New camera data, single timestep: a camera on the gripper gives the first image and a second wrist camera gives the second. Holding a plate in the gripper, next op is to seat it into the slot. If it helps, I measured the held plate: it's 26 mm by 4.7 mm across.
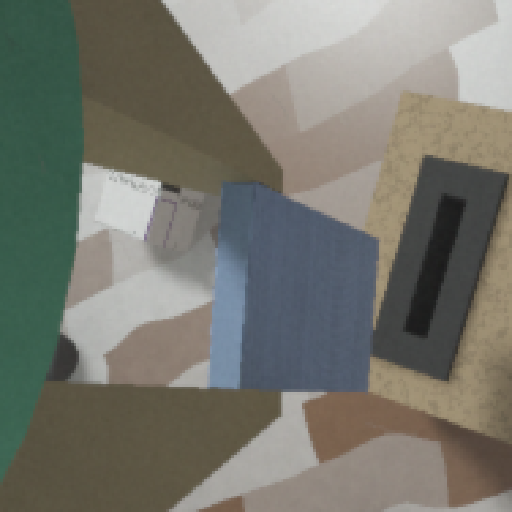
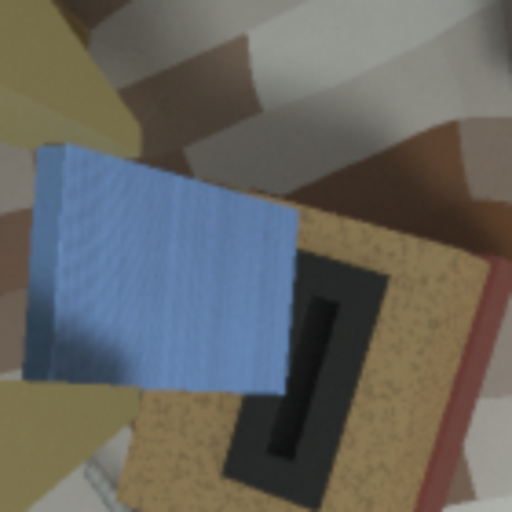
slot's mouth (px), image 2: (301, 378)
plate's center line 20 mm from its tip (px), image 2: (191, 288)

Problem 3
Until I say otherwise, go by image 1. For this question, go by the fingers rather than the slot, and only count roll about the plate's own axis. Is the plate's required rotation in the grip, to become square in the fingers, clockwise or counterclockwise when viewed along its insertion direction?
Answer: Counterclockwise

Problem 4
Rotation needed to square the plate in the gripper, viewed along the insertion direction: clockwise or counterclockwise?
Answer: Counterclockwise
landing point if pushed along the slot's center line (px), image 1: (414, 325)

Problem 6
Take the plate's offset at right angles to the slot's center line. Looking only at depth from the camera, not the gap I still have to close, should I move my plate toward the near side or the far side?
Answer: Toward the near side.

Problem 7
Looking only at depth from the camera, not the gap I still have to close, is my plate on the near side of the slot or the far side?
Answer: It's on the far side.
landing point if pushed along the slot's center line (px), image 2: (325, 310)

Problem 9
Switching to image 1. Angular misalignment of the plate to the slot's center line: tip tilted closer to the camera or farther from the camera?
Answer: farther

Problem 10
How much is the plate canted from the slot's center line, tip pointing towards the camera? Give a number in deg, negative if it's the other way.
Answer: -11
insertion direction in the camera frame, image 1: [0.48, 0.02, 0.88]
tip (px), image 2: (278, 302)
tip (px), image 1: (361, 315)
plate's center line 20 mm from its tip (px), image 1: (313, 304)
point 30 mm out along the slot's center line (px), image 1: (346, 238)
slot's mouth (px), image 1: (434, 266)

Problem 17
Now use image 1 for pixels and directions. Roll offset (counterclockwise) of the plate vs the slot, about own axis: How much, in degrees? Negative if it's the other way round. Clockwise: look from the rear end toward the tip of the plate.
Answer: 13
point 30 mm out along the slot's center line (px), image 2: (219, 377)
